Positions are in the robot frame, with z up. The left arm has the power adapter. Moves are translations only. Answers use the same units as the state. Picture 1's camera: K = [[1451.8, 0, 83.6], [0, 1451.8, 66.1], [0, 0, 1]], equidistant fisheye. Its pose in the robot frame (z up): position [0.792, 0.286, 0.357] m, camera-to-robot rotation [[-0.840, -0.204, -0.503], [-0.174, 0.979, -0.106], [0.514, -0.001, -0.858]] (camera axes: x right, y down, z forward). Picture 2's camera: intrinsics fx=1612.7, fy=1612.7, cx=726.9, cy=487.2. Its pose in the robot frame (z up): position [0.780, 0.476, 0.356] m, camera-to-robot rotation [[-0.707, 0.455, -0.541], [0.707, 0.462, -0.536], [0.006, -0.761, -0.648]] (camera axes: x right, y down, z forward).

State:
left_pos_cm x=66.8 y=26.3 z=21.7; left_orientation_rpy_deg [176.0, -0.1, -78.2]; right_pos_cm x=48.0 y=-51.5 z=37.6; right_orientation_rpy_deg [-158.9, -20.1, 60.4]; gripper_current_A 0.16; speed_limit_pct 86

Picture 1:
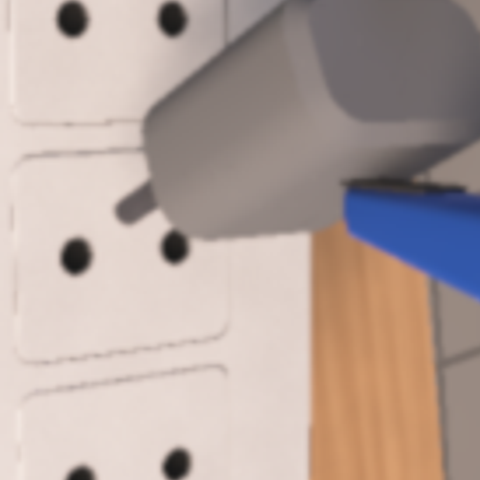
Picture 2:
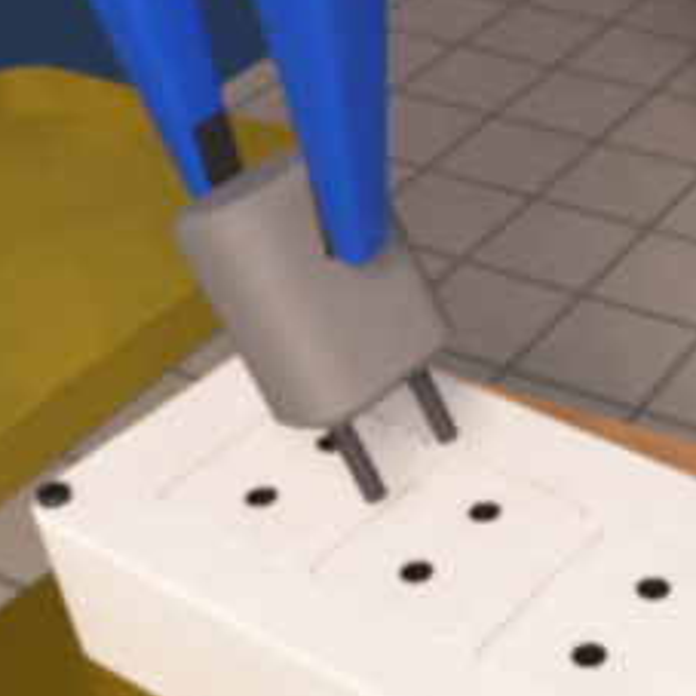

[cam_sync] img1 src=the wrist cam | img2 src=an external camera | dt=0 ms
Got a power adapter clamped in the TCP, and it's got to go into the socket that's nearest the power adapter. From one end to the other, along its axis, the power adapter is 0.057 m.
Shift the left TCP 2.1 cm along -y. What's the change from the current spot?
x=0.0 y=-2.1 z=0.0

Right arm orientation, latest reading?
[-158.9, -20.1, 60.4]

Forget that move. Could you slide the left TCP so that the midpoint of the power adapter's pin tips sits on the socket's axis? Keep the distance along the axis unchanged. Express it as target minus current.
x=0.0 y=0.8 z=0.0
